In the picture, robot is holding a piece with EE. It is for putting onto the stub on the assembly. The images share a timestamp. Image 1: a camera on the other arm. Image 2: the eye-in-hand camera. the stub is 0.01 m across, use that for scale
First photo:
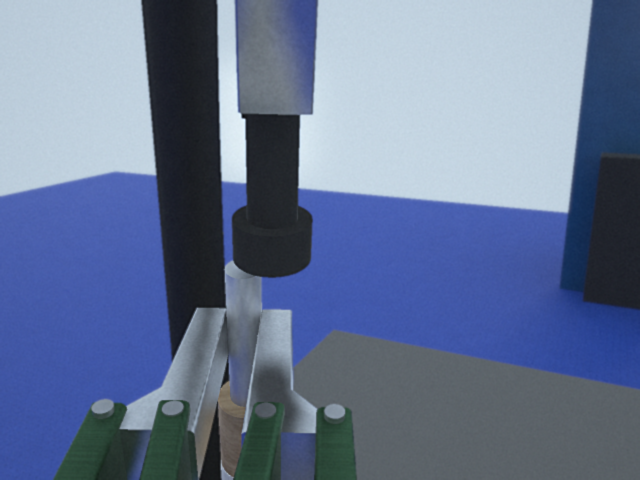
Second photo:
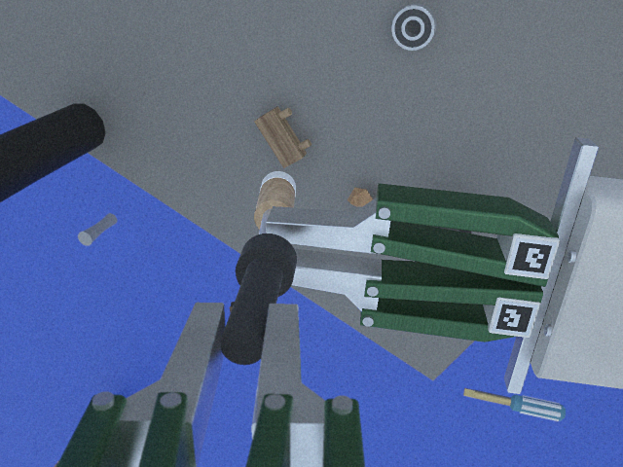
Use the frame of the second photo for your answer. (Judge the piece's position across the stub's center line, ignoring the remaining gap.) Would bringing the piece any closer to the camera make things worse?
Yes
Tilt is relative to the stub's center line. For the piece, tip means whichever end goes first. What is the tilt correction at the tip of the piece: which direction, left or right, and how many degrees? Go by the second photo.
Left, 4°
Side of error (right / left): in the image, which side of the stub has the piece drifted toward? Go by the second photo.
Right
